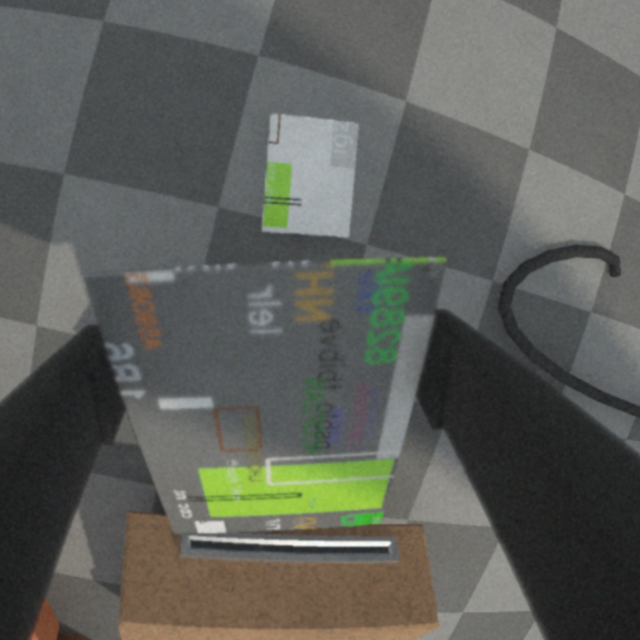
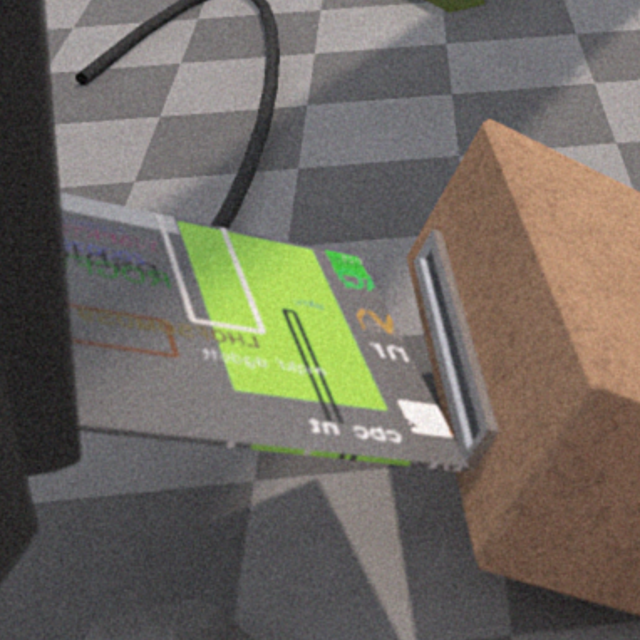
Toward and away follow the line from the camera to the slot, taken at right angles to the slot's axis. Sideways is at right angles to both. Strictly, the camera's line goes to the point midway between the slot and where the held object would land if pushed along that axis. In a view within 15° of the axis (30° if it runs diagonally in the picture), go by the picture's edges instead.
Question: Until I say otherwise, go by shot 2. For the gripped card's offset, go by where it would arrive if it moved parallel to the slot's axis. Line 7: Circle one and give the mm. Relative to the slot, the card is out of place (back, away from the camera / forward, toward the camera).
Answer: Forward, toward the camera, 3.9 mm
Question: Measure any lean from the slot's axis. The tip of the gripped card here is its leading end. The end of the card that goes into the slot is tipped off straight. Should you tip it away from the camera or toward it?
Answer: toward
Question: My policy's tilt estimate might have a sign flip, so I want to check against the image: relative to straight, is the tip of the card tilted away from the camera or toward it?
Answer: The tip is tilted away from the camera.
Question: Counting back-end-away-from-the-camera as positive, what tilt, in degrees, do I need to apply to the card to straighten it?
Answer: 10 degrees
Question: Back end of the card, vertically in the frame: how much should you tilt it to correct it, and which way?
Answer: 9°, up
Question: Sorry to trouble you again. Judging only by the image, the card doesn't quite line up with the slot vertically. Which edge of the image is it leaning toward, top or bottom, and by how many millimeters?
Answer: Bottom, 5.1 mm
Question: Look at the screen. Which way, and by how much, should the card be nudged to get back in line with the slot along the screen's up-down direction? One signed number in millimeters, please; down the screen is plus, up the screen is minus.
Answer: -5.1 mm
